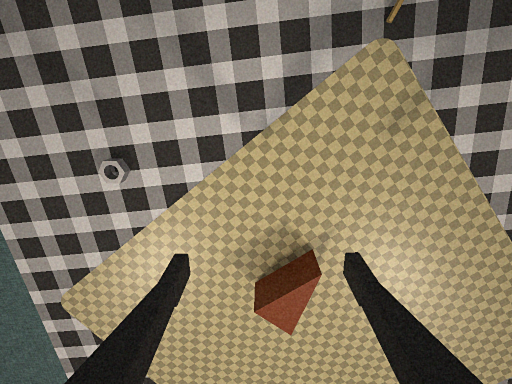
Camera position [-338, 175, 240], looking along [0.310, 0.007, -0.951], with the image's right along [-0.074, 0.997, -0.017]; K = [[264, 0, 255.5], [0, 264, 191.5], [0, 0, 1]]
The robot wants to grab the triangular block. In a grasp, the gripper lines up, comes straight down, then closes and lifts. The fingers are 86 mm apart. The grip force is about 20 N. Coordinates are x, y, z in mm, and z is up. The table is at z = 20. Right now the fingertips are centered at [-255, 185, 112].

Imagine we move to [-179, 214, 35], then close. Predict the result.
It's held firmly, and lifts cleanly.

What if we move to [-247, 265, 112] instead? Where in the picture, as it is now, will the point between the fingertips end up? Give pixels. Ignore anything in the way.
[405, 286]

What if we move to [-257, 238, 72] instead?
[340, 233]

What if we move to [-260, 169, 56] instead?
[244, 214]

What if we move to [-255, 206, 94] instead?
[300, 249]

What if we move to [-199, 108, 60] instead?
[165, 279]

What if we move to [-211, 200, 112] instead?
[284, 327]

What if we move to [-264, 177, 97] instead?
[253, 235]

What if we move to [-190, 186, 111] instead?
[258, 350]
